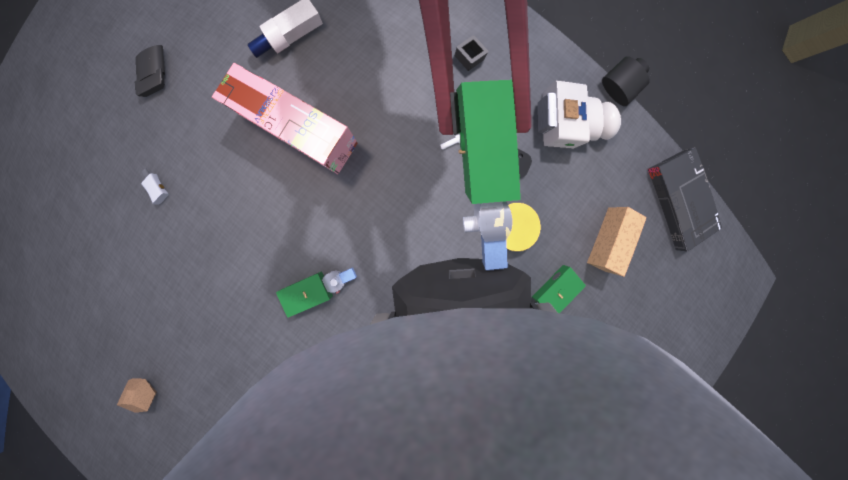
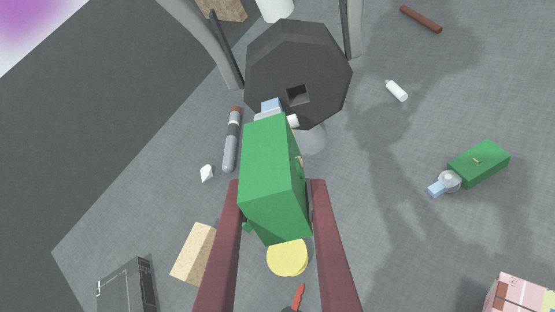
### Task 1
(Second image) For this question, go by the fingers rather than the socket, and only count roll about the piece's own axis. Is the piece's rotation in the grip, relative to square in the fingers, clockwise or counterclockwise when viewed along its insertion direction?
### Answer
Counterclockwise

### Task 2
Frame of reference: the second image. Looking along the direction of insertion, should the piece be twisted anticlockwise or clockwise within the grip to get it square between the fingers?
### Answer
clockwise

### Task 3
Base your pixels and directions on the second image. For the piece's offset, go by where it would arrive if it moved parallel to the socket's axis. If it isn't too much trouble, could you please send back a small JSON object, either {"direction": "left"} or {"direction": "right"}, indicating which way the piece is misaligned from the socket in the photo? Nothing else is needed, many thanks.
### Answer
{"direction": "left"}

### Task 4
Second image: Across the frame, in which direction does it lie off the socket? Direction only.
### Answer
left

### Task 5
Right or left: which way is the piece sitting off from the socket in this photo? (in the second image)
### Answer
left

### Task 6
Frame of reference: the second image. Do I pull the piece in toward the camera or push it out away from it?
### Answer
Pull it in toward the camera, 3.4 mm.

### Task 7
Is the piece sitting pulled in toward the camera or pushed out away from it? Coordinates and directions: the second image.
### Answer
Pushed out away from the camera, 3.4 mm.

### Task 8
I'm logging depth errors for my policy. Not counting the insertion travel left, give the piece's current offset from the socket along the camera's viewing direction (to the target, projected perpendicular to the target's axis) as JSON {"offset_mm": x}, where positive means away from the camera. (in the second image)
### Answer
{"offset_mm": 3.4}

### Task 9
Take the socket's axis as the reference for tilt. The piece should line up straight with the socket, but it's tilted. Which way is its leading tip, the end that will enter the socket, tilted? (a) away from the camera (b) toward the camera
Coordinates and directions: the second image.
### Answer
a

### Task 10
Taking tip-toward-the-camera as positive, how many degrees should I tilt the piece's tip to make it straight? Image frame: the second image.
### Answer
2 degrees

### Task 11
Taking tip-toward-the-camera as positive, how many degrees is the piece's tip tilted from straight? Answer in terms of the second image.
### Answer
-2 degrees
